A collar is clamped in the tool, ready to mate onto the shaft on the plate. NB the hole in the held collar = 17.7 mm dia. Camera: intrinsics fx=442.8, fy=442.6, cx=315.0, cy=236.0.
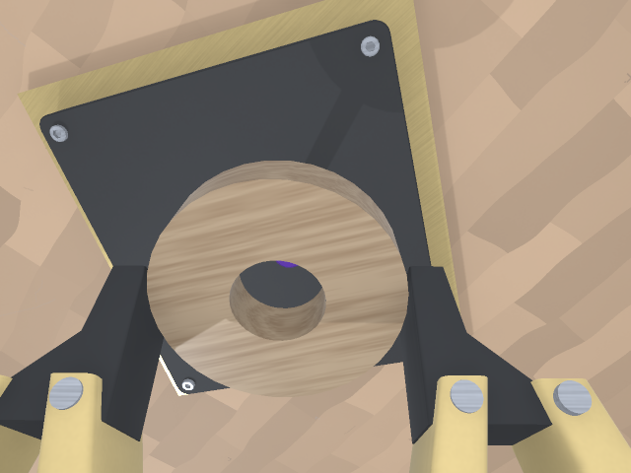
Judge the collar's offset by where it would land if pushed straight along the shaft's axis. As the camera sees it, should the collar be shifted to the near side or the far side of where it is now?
the near side
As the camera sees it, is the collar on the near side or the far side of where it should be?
the far side
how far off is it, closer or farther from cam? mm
farther, 3.5 mm
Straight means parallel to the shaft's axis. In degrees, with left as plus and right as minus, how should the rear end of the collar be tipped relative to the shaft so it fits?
+3°
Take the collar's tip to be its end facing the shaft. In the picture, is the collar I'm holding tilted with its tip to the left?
Yes
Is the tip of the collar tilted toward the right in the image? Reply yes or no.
no
